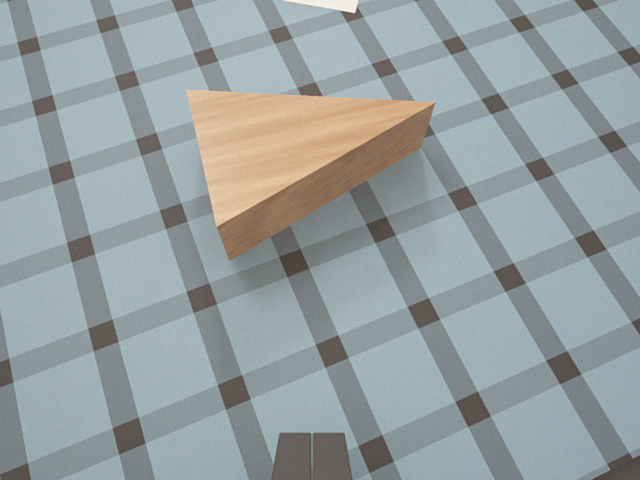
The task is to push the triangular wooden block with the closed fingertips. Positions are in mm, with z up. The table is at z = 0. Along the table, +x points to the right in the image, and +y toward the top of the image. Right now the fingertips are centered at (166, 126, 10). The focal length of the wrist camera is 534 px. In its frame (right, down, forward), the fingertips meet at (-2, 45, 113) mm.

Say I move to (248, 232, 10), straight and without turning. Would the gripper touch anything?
No
